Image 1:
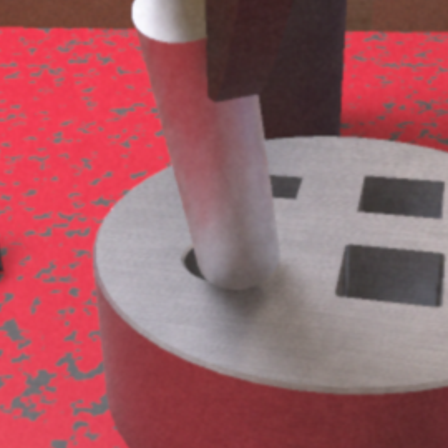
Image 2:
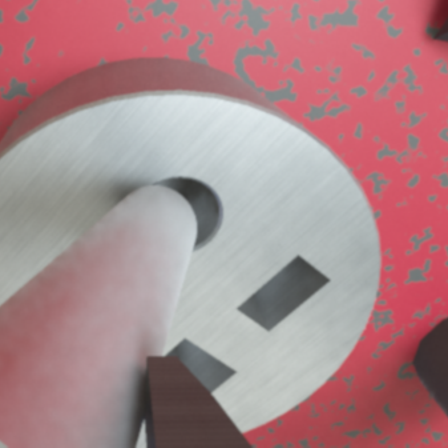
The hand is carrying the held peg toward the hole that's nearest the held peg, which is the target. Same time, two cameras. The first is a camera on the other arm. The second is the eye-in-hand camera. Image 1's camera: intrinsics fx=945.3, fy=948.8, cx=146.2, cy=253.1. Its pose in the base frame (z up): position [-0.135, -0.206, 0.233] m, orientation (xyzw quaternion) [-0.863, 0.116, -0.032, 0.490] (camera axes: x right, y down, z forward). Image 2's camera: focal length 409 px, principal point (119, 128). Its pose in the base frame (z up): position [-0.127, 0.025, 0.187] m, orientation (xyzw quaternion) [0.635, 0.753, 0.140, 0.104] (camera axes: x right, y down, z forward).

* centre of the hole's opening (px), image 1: (227, 257)
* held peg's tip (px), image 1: (238, 255)
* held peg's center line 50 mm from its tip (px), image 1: (218, 156)
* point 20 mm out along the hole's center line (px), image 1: (227, 206)
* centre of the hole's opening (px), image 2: (178, 217)
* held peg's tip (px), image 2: (155, 225)
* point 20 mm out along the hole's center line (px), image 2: (188, 252)
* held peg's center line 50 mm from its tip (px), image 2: (115, 288)
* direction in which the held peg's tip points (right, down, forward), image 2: [0.27, -0.06, 0.96]
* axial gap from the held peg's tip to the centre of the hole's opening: 6 mm
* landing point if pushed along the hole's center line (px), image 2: (154, 216)
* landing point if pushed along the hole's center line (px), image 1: (238, 269)

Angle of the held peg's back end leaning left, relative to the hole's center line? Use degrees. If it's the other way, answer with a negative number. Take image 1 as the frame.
7

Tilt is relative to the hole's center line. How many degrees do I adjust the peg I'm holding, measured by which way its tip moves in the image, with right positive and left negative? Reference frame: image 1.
-7°

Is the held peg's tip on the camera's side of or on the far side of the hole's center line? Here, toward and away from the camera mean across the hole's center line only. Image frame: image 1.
camera's side

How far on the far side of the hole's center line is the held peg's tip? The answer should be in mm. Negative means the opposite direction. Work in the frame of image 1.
-8

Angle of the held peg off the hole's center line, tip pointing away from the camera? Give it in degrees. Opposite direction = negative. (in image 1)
23

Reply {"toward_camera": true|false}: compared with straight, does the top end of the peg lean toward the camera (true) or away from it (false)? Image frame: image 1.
{"toward_camera": true}
